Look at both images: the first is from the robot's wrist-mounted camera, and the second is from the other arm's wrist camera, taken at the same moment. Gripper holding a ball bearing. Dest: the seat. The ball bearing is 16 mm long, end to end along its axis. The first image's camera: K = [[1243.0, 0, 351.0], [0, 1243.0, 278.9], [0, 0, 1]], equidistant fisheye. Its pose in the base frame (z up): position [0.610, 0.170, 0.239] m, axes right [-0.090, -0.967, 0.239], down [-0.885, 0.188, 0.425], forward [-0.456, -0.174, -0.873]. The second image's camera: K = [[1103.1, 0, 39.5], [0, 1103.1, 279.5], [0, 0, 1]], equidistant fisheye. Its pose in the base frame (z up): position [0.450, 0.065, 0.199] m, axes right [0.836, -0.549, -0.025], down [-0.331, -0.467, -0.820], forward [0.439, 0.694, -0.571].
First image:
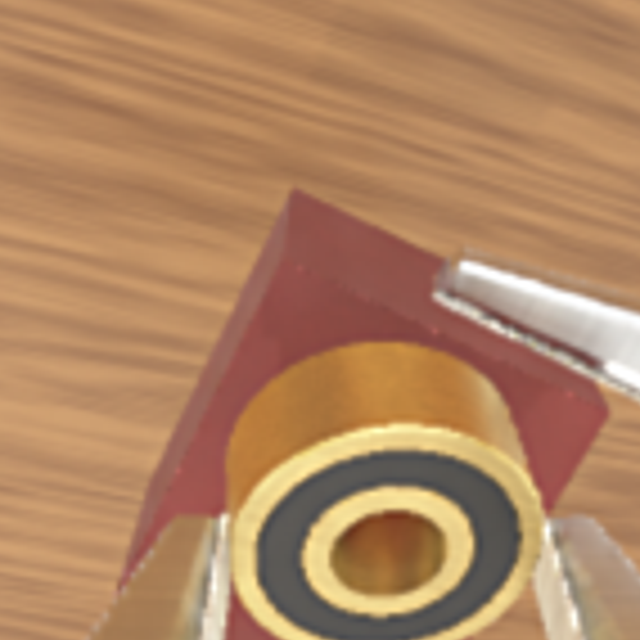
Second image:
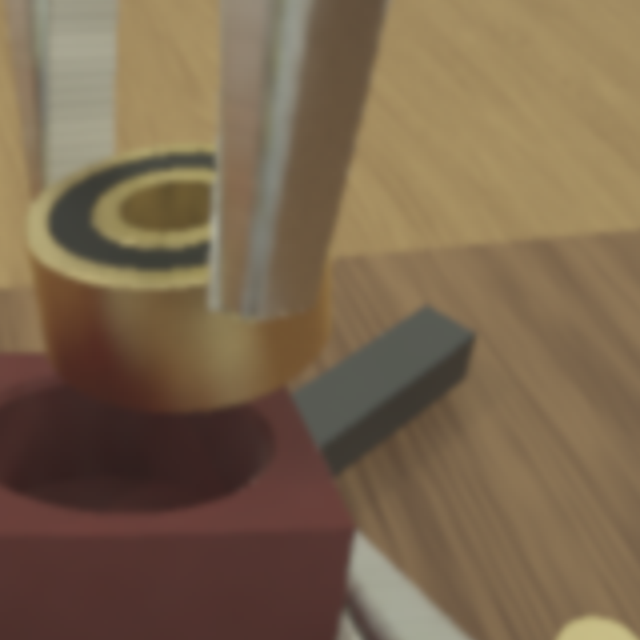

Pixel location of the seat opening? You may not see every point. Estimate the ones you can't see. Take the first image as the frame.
[376, 490]

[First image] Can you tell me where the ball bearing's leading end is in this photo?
[372, 464]

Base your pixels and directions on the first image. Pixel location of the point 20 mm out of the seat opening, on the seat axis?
[381, 566]

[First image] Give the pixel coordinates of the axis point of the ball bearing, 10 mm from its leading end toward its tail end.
[382, 518]

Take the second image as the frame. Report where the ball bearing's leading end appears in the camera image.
[187, 323]

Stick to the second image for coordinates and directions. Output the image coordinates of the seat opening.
[119, 433]

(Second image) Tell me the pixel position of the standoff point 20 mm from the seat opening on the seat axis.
[124, 277]

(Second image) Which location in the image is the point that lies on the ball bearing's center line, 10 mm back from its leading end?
[180, 252]

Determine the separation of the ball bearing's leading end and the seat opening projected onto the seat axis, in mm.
12

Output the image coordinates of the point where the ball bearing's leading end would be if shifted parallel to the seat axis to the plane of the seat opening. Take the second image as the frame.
[182, 413]

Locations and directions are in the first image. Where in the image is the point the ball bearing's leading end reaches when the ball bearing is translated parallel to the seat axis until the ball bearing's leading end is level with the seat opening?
[370, 423]

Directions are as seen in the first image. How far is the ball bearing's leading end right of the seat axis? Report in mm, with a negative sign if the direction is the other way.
0

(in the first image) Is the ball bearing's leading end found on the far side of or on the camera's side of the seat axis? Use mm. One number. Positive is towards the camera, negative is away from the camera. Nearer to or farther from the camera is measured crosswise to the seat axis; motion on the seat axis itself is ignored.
10

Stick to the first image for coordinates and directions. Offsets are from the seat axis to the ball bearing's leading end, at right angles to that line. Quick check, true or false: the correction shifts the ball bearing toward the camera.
False

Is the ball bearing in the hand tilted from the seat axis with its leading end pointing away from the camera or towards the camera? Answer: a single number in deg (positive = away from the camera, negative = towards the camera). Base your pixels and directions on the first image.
-13

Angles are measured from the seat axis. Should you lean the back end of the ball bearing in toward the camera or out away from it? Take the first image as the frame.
toward

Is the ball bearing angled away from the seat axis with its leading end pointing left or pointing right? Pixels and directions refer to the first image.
left

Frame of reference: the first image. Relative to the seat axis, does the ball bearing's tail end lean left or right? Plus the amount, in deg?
5° right

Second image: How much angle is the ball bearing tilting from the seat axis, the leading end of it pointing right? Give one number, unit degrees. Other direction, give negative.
8

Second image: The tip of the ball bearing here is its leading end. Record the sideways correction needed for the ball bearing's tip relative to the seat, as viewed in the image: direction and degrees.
Left, 8°
